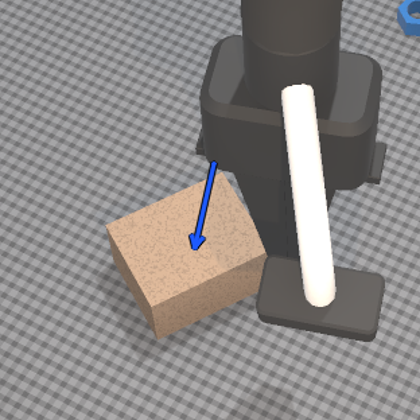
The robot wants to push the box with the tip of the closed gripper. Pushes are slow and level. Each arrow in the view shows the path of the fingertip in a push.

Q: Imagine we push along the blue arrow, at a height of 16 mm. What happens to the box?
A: It slides, and turns clockwise by about 15° (seen from above).
